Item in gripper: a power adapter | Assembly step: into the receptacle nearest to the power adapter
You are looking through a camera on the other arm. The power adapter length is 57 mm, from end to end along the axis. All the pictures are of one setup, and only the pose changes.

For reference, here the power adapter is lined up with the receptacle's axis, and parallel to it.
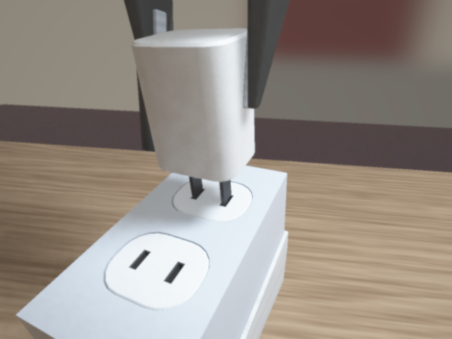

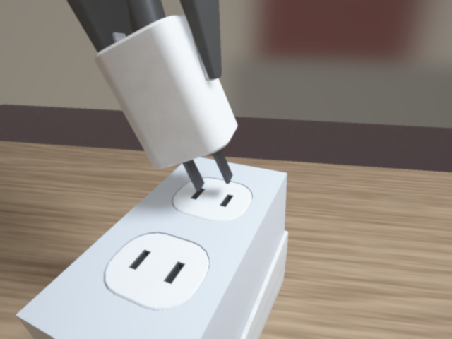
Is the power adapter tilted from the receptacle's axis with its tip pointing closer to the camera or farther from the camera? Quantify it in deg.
10.6 degrees closer

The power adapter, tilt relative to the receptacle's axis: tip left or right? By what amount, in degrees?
17.7 degrees right

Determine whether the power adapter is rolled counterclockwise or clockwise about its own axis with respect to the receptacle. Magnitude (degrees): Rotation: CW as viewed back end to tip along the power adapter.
13.4 degrees counterclockwise

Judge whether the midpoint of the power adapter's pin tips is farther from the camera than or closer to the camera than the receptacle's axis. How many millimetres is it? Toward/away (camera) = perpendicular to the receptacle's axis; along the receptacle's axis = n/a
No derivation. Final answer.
2.7 mm farther

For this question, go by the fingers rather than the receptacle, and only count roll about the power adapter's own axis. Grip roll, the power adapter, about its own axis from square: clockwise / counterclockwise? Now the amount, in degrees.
13.4 degrees counterclockwise

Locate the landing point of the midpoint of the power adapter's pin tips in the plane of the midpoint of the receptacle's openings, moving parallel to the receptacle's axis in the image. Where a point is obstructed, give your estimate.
(216, 192)

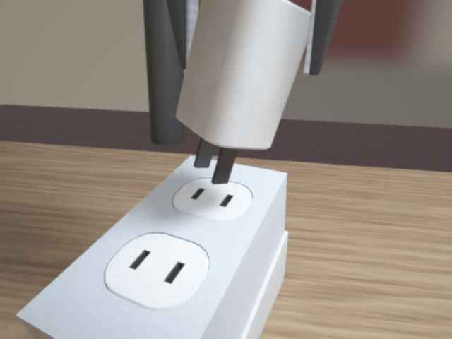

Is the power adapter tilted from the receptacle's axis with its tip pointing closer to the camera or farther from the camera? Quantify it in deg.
8.1 degrees closer

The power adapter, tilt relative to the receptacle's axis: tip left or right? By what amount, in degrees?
20.6 degrees left

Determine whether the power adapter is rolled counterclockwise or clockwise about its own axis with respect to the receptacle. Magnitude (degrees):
30.7 degrees clockwise

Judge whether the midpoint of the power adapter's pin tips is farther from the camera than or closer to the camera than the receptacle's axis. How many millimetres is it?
2.2 mm closer

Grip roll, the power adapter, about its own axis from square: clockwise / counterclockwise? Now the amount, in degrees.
28.6 degrees clockwise

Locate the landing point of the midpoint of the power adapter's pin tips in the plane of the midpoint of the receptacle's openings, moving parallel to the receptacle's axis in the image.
(212, 200)

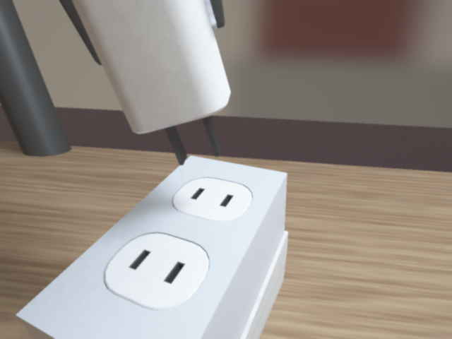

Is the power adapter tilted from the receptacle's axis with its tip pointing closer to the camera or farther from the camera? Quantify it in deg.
6.6 degrees closer

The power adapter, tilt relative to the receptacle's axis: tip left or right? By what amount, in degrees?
11.7 degrees right

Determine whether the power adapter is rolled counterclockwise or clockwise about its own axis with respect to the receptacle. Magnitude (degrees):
21.3 degrees counterclockwise

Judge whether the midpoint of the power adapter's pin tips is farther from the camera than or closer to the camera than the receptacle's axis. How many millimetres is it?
3.2 mm closer

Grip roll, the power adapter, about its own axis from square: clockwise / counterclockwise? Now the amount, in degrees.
7.0 degrees clockwise

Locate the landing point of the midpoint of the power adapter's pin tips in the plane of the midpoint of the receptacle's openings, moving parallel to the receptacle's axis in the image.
(207, 202)

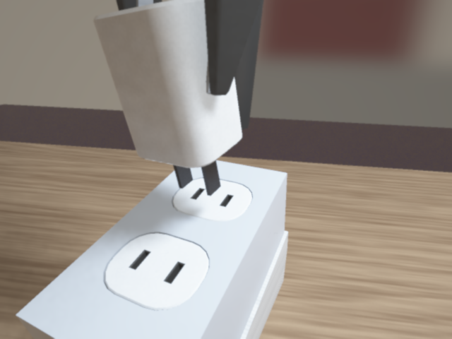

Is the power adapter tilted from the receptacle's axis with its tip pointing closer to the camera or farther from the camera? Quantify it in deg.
3.4 degrees closer

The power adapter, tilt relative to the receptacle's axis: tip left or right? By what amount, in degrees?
4.1 degrees right

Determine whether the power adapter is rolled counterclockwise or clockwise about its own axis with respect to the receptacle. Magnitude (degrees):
7.6 degrees clockwise

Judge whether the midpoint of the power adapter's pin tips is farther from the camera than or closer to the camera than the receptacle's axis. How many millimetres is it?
5.7 mm closer

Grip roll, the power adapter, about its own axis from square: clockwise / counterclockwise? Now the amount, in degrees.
13.5 degrees counterclockwise

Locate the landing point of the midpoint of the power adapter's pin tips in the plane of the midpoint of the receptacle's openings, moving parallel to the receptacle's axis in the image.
(202, 207)

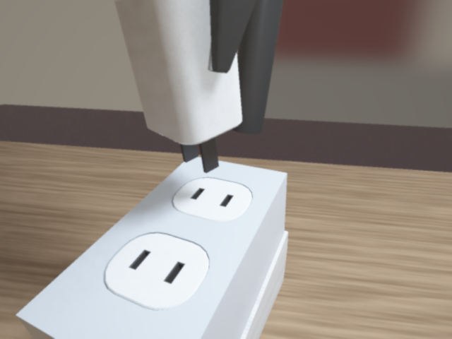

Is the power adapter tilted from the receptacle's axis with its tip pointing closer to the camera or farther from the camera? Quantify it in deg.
1.2 degrees closer

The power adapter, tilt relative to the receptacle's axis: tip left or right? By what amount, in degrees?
1.8 degrees right

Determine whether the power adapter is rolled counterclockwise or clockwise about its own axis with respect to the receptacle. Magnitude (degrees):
22.3 degrees clockwise

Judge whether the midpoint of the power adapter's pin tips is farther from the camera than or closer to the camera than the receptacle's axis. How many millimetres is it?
5.7 mm farther

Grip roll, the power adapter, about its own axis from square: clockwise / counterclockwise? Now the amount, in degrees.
2.5 degrees counterclockwise

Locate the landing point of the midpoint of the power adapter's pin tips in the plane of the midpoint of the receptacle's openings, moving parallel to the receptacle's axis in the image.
(204, 189)

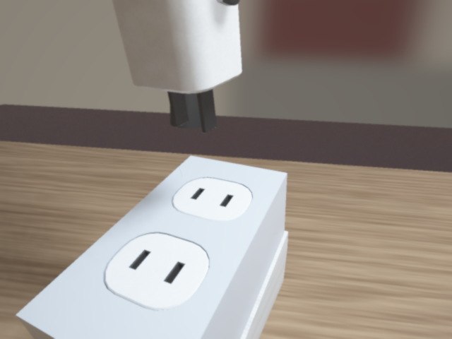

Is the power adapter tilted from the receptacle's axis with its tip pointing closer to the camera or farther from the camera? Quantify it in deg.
0.7 degrees closer

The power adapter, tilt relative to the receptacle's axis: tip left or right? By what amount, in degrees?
1.0 degrees right

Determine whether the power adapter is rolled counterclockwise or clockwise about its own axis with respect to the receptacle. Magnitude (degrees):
9.0 degrees clockwise

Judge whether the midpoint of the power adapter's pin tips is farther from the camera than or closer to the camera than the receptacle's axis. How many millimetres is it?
3.7 mm farther

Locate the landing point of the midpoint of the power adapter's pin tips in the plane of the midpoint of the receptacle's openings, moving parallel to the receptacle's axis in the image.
(204, 192)

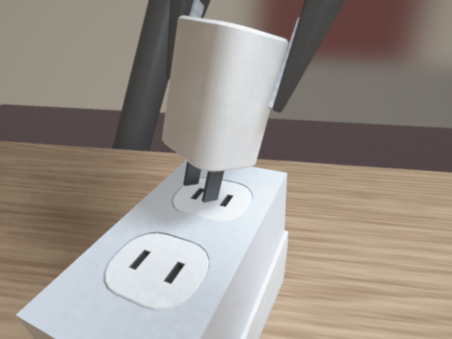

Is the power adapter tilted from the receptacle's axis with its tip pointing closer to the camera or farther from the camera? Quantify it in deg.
6.7 degrees closer

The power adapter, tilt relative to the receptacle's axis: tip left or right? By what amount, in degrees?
17.2 degrees left

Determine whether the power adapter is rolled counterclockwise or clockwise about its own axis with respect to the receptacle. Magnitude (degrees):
26.3 degrees clockwise

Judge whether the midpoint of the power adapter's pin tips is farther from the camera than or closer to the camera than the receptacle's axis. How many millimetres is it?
1.5 mm closer

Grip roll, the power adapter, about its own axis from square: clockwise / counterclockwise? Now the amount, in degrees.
26.3 degrees clockwise

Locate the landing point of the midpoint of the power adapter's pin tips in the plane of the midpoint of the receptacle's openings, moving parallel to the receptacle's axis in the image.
(201, 200)
